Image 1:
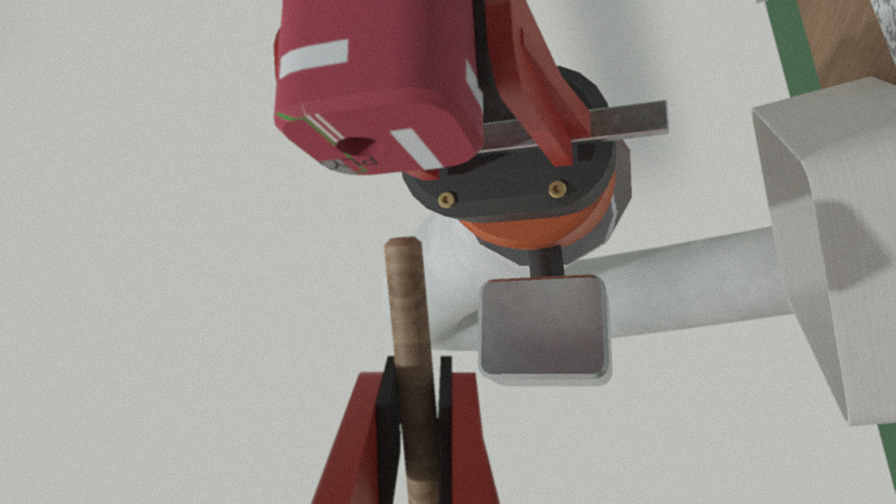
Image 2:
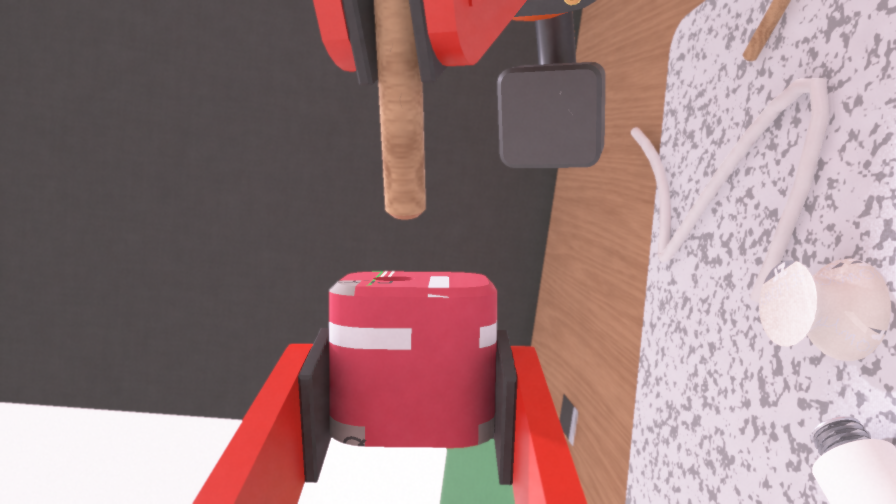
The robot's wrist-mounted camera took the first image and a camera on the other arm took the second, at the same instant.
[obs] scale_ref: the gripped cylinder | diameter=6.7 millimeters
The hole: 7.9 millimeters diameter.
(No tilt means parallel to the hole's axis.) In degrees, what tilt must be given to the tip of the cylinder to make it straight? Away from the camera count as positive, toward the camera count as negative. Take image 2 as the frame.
-21.0°

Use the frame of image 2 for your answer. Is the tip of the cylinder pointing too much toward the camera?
No

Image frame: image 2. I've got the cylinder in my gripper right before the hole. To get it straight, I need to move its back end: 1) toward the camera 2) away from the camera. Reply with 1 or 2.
2

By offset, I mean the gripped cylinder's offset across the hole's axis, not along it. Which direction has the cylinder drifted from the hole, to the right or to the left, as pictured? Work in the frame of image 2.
It has drifted to the right.

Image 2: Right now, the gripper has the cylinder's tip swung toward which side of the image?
Right

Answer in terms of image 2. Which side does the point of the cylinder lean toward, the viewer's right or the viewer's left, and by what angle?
The viewer's right, 2.7°

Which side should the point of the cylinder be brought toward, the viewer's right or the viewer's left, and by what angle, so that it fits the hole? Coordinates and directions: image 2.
The viewer's left, 2.7°

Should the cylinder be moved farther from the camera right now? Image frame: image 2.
Yes
